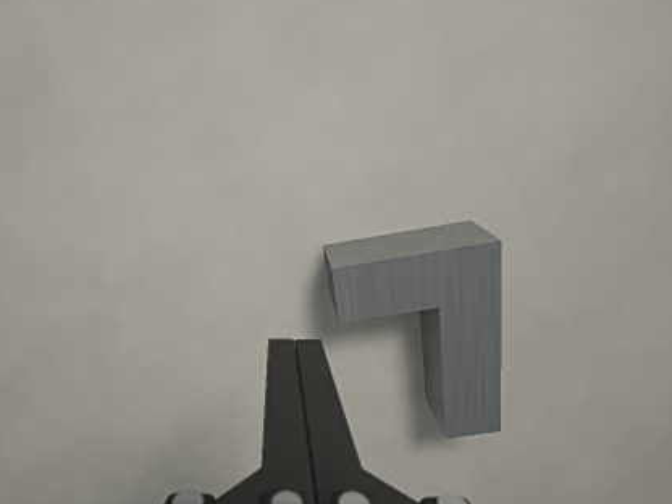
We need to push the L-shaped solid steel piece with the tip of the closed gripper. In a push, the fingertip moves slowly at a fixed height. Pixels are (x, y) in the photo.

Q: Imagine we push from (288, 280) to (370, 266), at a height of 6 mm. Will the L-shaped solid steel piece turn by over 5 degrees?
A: Yes
